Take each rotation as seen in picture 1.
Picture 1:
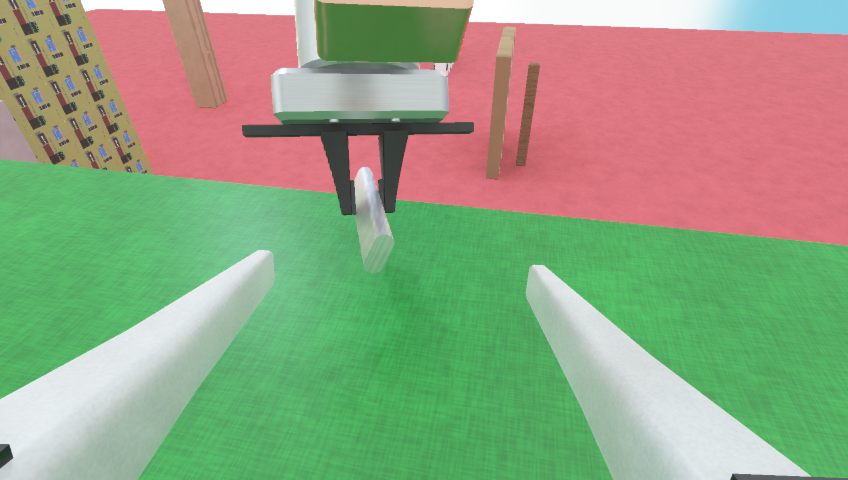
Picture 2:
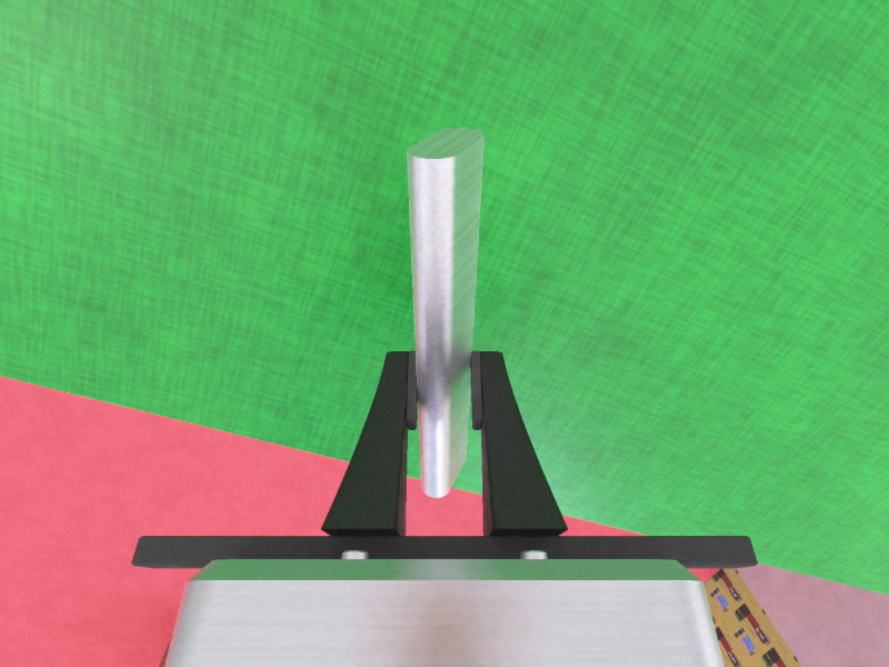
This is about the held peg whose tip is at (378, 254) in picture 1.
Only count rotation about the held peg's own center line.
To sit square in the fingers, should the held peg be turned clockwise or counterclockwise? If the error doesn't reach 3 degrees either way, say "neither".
Counterclockwise
